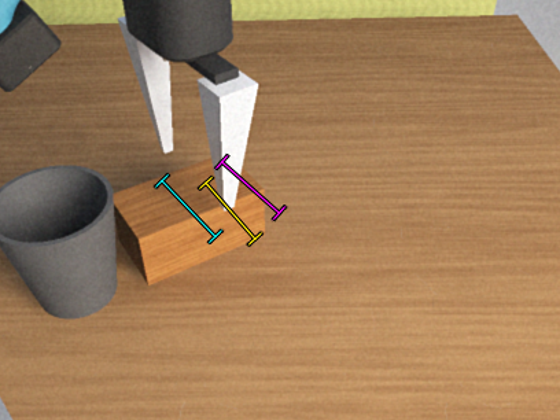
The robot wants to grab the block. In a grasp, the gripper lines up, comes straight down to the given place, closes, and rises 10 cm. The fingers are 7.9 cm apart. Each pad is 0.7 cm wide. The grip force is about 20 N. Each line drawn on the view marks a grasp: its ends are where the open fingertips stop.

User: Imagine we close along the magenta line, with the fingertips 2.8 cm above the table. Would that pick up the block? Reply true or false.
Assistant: false
